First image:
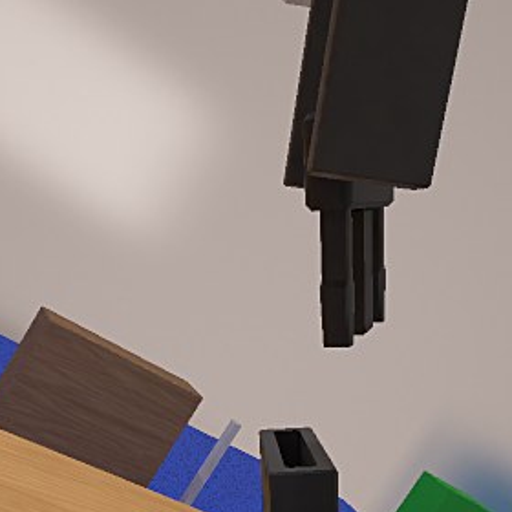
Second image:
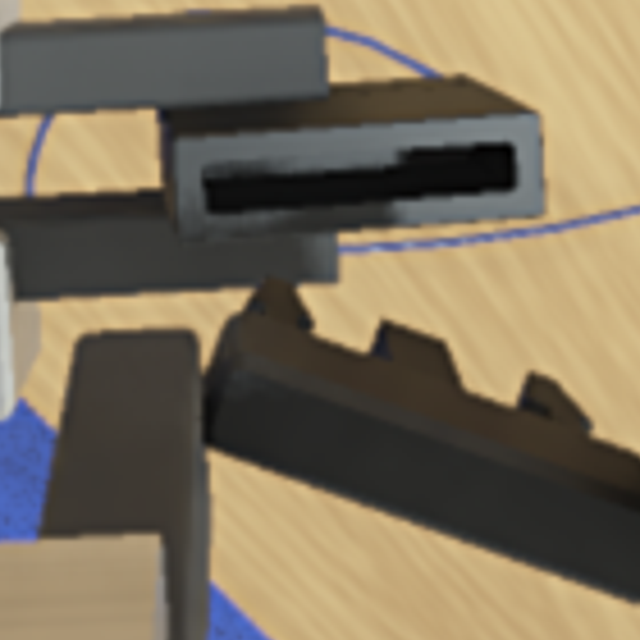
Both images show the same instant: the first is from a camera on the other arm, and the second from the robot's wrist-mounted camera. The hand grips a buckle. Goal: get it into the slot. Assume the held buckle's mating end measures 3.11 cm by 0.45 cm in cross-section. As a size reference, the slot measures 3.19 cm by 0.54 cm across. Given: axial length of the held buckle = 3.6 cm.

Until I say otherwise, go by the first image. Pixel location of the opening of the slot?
(293,446)

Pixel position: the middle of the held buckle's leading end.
(356,332)

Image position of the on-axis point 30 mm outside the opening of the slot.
(286,280)

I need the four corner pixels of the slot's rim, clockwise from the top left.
(273,431), (299,429), (318,466), (285,468)

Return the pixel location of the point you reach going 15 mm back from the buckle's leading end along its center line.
(355,247)

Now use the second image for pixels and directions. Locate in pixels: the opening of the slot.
(361,177)

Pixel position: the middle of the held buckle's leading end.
(404,350)

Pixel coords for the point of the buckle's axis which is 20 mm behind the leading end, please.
(424,417)

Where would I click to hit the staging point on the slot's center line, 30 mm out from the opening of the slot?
(418,237)

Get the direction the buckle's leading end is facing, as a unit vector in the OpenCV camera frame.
[0.01, -0.04, 1.00]

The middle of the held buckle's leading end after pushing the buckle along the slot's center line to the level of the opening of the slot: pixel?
(367,298)

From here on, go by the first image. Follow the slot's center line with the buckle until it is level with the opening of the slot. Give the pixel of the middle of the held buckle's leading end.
(359,443)

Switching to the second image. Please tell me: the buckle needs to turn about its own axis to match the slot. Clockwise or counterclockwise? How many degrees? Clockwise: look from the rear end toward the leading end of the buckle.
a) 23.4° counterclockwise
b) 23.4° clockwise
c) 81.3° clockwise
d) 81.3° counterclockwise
a

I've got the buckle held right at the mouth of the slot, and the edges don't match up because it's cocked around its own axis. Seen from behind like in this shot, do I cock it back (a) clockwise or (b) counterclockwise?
b

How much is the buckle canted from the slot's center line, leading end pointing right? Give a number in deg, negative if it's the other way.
6.0

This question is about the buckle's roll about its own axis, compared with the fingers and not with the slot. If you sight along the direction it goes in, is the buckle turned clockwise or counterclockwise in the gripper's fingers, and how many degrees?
Clockwise, 23.4 degrees

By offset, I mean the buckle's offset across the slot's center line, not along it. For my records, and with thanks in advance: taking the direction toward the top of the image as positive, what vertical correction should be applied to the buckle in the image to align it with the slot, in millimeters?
+12.1 mm

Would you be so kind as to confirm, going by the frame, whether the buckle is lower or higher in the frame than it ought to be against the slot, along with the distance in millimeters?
Lower, 12.1 mm

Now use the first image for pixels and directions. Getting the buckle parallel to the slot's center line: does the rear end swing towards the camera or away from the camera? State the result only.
Away

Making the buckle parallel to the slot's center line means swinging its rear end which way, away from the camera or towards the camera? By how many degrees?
6.0° away
